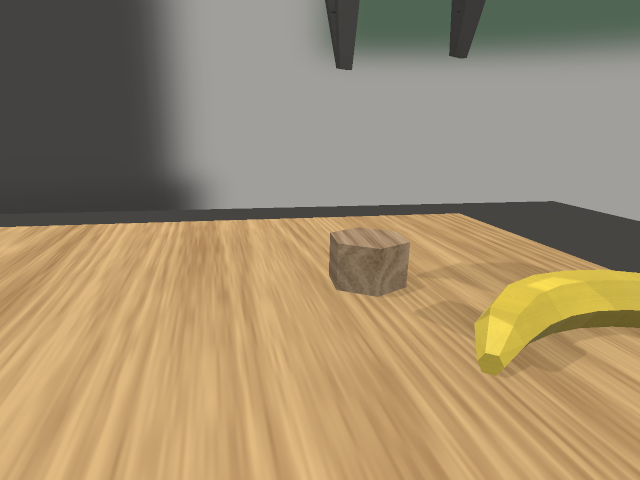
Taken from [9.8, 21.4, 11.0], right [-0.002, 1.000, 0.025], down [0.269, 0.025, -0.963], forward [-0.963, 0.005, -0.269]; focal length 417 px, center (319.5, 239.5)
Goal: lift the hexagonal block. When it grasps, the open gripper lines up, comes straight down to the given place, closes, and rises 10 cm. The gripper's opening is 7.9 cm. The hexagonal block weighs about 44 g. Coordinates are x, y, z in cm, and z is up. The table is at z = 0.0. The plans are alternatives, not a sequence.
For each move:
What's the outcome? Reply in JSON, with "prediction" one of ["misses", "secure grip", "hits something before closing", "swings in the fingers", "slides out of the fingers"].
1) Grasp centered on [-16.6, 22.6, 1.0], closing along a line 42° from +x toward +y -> {"prediction": "slides out of the fingers"}
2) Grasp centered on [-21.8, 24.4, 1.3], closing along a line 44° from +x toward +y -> {"prediction": "hits something before closing"}
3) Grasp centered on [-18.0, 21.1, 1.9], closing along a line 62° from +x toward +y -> {"prediction": "hits something before closing"}
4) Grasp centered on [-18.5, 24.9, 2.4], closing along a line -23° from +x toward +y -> {"prediction": "secure grip"}
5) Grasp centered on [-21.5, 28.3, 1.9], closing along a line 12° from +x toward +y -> {"prediction": "misses"}
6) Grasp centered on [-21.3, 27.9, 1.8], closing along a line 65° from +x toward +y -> {"prediction": "misses"}
